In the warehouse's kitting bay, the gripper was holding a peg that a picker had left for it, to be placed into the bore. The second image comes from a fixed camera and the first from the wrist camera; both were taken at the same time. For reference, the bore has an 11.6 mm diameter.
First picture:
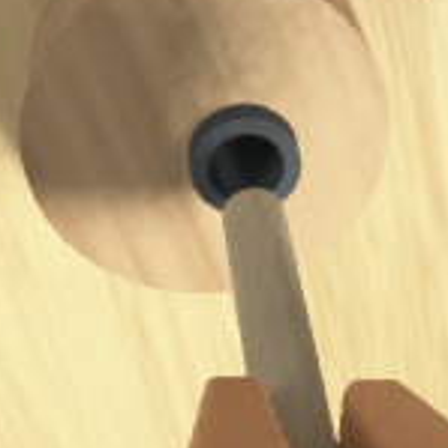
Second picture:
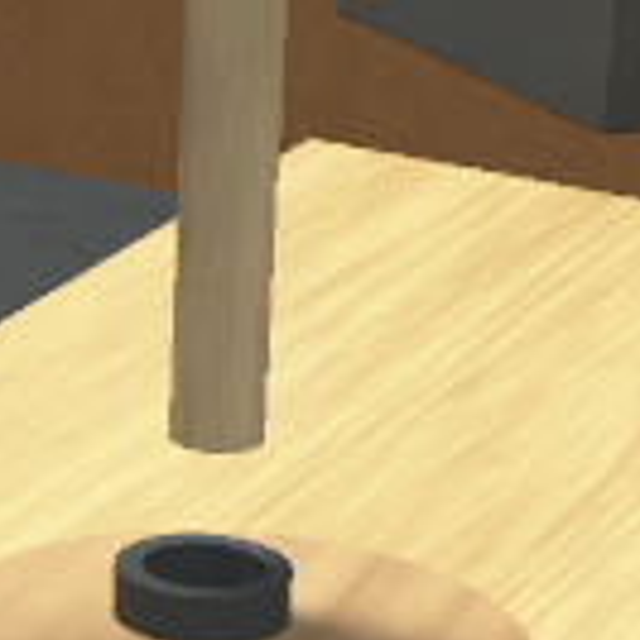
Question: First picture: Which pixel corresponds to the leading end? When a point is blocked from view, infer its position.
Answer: (253, 215)

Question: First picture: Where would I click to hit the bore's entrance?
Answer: (246, 168)

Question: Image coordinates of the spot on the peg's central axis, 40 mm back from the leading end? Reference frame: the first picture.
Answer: (286, 391)

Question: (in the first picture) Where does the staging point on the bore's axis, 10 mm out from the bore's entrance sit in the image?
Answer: (252, 202)

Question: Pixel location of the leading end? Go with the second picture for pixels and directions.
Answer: (216, 437)

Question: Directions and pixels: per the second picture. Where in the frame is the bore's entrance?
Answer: (203, 565)

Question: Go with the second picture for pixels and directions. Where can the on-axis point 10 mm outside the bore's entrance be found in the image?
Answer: (209, 463)

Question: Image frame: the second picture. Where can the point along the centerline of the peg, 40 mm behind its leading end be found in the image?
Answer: (236, 6)

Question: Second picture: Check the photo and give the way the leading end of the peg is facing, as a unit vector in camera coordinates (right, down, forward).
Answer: [-0.06, 0.88, 0.47]

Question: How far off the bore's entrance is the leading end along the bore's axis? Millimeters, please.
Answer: 12 mm

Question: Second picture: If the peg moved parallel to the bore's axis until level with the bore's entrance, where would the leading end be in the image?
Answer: (209, 563)

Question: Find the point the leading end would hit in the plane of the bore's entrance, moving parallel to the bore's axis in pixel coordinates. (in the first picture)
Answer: (245, 173)

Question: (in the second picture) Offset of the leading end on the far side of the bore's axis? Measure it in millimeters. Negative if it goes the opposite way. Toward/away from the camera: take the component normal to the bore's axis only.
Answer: 1

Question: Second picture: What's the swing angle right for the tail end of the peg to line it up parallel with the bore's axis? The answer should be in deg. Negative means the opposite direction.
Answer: 0.4

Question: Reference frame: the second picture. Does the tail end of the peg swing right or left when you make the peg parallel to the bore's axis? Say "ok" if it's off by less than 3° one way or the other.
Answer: ok

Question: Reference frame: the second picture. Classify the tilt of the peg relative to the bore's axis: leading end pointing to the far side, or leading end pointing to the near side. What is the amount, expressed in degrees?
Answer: Near side, 0.1°
